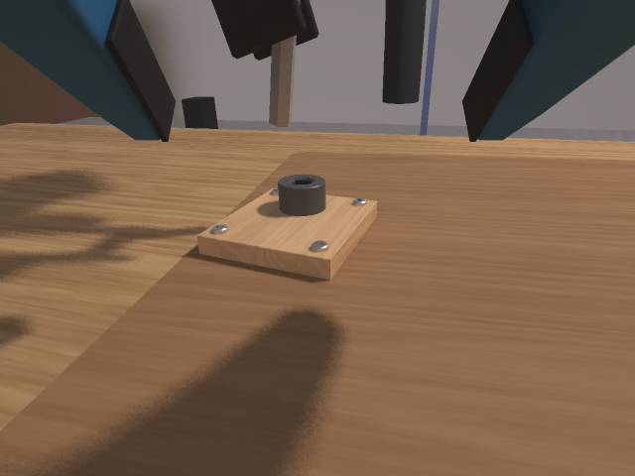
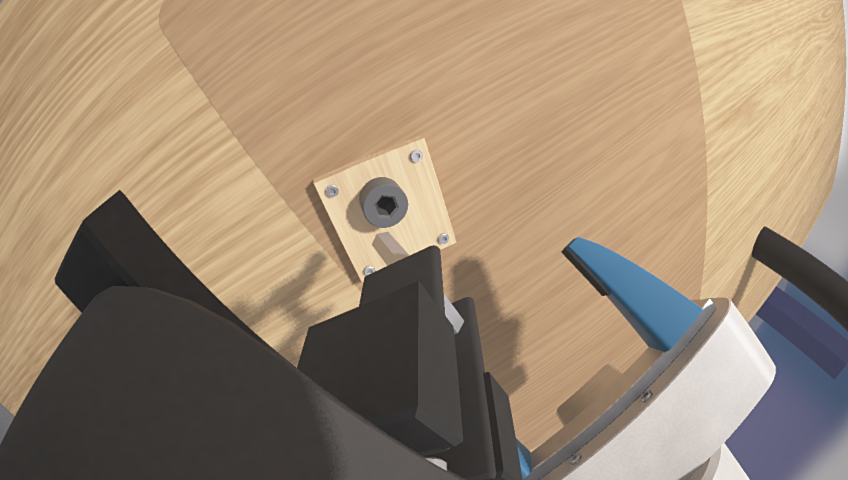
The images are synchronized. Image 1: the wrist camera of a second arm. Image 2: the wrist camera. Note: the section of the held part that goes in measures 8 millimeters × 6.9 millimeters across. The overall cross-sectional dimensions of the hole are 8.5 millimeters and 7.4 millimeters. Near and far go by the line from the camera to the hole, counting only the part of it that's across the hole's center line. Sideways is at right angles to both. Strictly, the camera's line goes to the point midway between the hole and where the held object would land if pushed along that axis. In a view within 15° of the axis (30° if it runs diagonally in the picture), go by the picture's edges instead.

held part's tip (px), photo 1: (280, 124)
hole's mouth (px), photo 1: (301, 180)
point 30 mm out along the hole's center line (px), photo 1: (298, 95)
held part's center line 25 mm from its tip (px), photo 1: (283, 45)
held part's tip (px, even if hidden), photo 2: (382, 241)
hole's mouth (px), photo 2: (386, 206)
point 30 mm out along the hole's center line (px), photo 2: (406, 241)
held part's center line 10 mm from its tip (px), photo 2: (393, 254)
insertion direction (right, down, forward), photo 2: [-0.29, -0.43, 0.85]
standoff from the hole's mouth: 20 mm
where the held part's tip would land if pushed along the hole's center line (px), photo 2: (372, 218)
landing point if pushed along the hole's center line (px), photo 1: (283, 180)

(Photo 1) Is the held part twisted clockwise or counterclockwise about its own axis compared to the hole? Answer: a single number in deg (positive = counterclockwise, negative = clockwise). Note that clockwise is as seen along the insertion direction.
12.8

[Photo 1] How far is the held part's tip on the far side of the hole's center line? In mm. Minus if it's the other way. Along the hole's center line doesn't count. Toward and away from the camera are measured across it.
1

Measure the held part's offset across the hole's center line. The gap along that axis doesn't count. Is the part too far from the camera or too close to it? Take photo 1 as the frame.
Too far from the camera, by 1 mm.

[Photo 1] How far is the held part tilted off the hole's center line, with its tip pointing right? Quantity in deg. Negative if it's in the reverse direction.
-6.3

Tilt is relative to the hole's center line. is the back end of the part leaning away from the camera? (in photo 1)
no

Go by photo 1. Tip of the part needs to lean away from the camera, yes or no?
No
